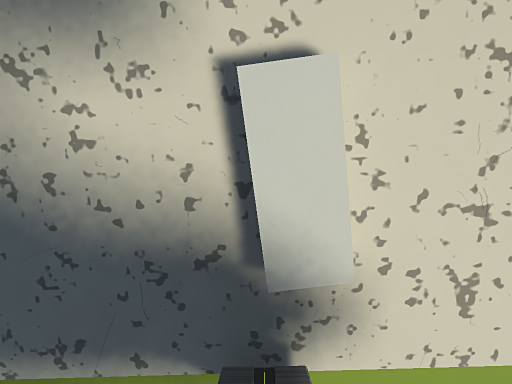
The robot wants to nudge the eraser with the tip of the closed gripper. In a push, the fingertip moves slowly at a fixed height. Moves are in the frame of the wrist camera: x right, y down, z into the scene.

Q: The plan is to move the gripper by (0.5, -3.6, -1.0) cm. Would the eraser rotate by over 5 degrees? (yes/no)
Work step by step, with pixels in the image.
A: The push goes from (264, 382) to (284, 254).
In the image, it goes mostly up.
The center of mass is at (297, 177).
The push's line passes through the center of mass.
Pushing up, through the center of mass, slides it with almost no turn.
Answer: no
